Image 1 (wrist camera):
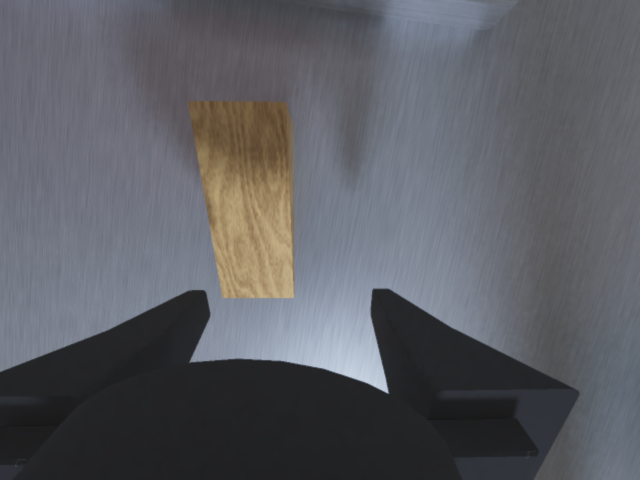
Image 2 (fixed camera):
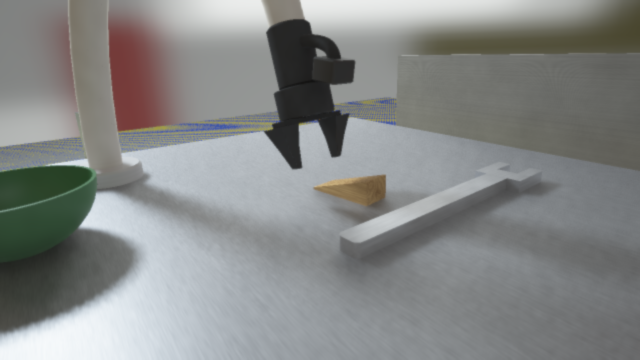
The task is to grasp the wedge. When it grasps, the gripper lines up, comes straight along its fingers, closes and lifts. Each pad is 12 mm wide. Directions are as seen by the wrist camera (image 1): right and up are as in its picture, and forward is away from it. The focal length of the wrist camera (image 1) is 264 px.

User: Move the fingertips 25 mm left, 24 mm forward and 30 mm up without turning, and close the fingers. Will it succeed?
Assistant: Yes
